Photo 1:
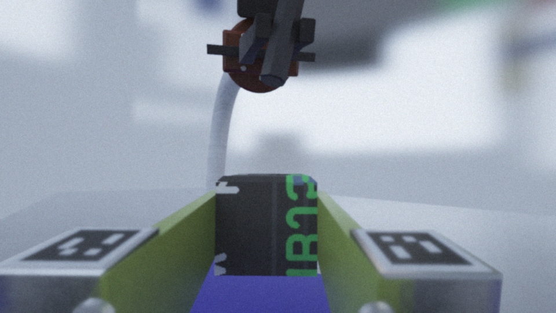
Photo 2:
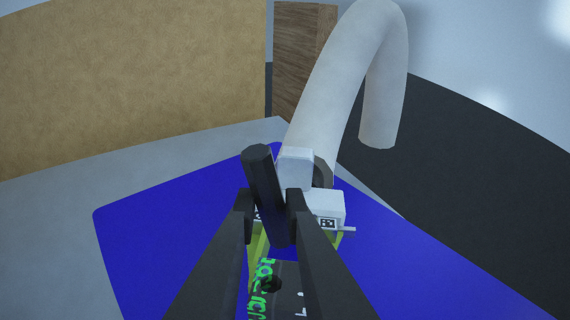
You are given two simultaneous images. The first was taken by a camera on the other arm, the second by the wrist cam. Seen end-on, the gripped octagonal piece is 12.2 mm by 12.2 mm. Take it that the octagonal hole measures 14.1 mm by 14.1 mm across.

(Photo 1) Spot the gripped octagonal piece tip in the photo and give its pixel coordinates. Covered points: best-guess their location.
(272, 82)
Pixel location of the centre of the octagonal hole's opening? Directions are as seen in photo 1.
(285, 174)
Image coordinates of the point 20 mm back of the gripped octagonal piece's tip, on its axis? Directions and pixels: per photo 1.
(281, 43)
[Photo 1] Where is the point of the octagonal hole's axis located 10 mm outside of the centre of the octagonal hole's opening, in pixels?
(285, 152)
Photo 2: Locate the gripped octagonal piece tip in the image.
(282, 239)
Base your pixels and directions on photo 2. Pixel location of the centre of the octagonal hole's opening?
(270, 283)
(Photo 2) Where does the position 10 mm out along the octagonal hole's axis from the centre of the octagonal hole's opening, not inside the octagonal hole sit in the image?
(270, 274)
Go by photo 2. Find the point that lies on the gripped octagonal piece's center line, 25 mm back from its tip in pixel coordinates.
(271, 205)
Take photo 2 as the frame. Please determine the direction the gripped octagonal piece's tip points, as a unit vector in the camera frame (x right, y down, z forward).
[0.19, 0.81, 0.56]
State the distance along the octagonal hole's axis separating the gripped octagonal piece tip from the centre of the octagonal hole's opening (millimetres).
43
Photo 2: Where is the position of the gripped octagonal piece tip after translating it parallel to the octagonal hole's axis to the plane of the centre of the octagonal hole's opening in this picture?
(280, 286)
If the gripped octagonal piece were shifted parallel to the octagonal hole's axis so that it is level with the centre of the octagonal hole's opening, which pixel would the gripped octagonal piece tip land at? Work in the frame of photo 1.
(271, 174)
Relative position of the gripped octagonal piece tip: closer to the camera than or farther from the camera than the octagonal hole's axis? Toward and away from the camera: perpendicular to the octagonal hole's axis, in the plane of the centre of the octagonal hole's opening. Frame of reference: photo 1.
Farther
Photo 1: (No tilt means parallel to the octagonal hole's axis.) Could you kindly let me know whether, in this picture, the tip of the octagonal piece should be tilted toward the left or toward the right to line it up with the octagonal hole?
The tip should be tilted toward the right.
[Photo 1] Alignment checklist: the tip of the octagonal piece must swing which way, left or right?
right
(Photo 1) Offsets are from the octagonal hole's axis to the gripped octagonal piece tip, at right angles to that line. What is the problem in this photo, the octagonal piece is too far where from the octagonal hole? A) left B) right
A
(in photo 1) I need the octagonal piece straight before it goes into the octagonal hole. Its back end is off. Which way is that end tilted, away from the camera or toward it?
Away from the camera.
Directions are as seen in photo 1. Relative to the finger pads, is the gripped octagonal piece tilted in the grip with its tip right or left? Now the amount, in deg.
12.7° left
